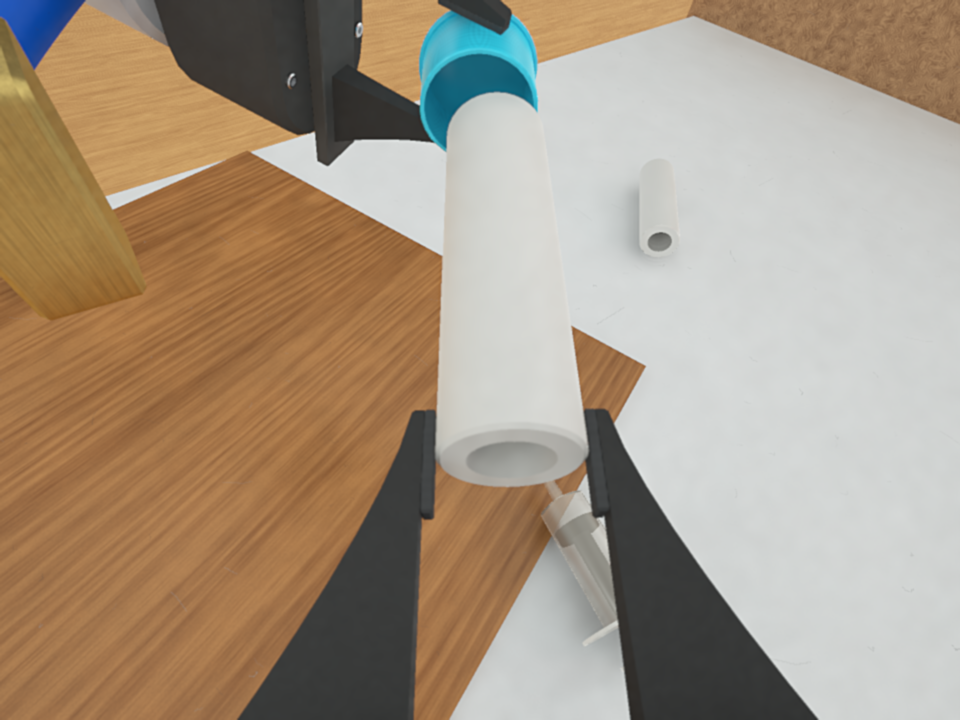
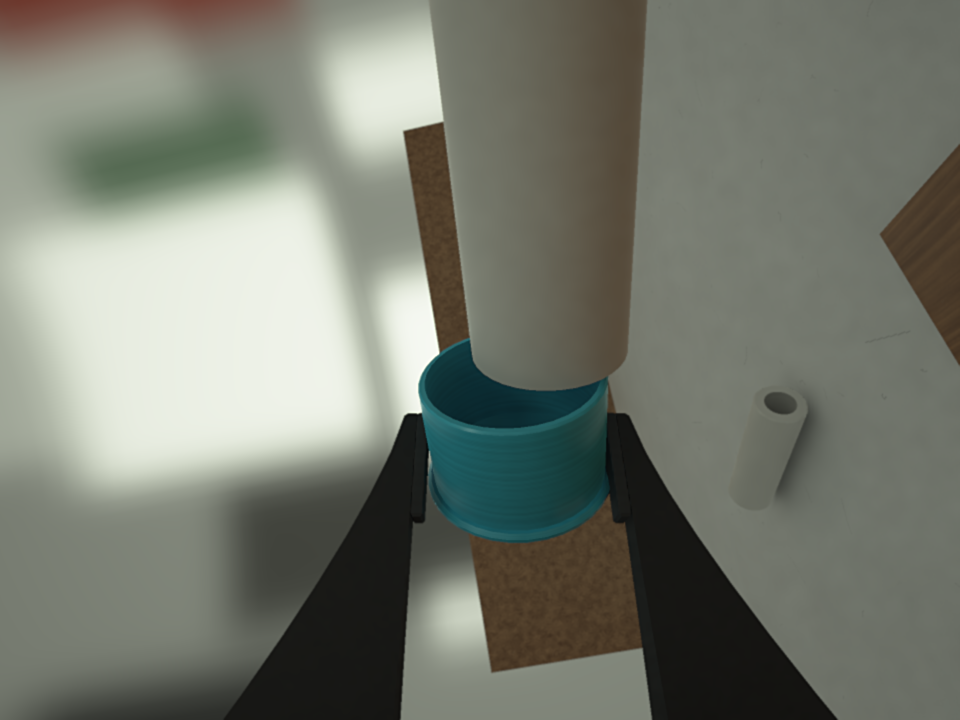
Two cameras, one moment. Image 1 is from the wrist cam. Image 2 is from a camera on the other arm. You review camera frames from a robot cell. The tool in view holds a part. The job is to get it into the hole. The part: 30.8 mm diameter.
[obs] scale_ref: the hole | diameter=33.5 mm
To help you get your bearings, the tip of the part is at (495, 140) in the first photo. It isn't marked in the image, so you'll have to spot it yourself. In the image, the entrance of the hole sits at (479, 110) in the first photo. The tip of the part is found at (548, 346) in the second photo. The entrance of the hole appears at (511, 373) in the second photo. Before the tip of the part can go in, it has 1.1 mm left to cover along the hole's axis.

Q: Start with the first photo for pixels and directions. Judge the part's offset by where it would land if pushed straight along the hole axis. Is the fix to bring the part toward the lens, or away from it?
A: Toward the lens, 9.4 mm.
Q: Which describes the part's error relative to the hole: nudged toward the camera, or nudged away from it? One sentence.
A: It's nudged away from the camera.
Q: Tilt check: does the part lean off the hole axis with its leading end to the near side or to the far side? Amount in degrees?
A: 0°
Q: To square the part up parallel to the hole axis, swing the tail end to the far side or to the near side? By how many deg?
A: 0°
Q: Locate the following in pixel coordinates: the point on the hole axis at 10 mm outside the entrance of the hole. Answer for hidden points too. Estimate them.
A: (479, 129)
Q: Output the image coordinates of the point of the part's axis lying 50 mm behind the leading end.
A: (501, 251)
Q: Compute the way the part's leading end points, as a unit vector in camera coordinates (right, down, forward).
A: [-0.01, -0.83, 0.56]
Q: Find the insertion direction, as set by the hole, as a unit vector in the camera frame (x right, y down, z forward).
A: [-0.01, -0.83, 0.56]
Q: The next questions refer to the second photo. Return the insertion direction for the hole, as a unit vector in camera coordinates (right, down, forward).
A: [0.10, 0.85, 0.51]
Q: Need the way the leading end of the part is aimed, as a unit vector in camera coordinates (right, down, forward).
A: [0.10, 0.85, 0.51]
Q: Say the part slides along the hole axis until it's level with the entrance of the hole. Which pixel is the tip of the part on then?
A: (548, 351)
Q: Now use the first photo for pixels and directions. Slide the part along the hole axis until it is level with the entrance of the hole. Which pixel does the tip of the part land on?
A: (495, 138)
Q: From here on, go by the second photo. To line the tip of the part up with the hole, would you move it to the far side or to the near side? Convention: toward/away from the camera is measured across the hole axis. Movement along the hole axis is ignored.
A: Near side
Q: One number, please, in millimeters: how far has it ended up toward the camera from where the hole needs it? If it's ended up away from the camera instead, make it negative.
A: -7.3 mm
